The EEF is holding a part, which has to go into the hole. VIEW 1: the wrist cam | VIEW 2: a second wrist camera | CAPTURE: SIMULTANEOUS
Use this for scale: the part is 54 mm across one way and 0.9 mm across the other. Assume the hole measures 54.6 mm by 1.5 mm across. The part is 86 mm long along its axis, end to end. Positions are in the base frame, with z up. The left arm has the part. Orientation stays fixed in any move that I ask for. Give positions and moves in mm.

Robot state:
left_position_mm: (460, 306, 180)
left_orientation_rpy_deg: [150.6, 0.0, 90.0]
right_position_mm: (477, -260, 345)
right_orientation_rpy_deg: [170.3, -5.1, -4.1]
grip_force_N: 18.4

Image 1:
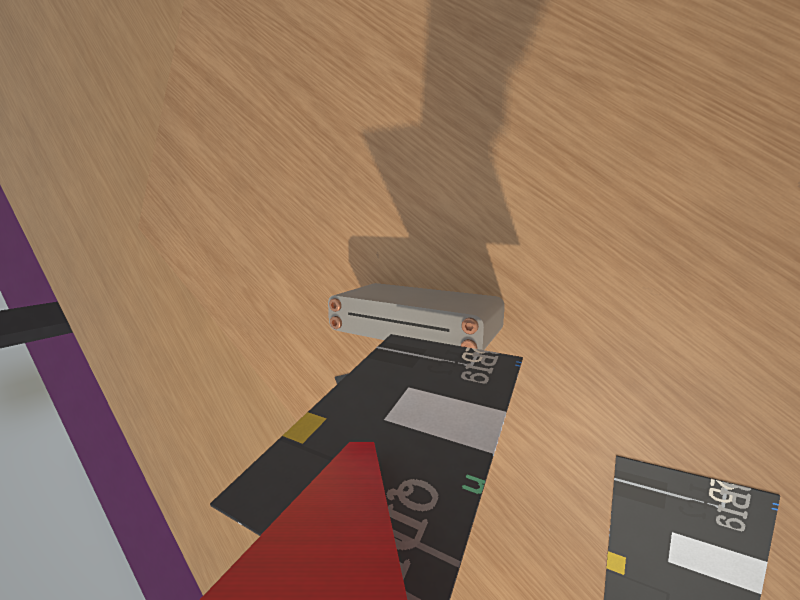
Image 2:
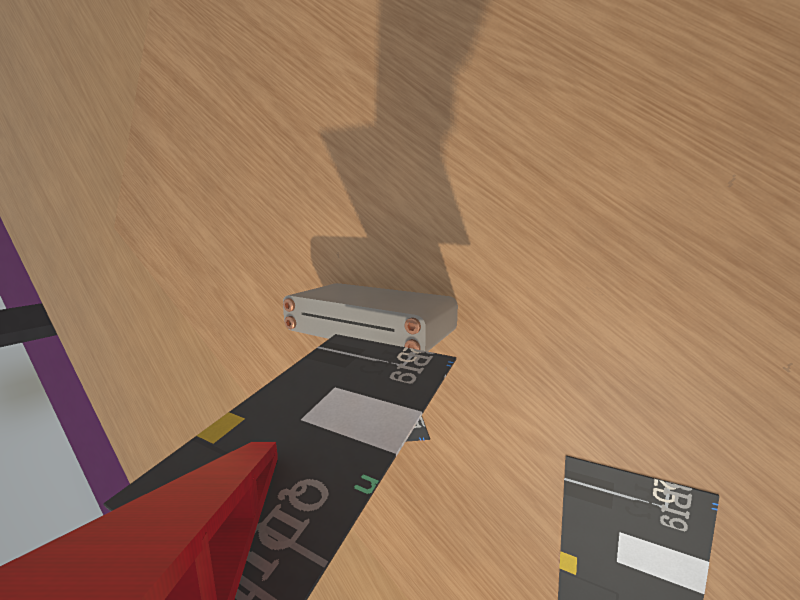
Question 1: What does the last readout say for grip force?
18.4 N

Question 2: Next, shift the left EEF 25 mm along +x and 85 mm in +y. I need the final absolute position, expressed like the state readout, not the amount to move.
(485, 391, 180)

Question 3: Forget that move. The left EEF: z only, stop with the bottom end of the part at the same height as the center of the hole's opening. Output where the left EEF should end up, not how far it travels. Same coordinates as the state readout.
(460, 306, 168)
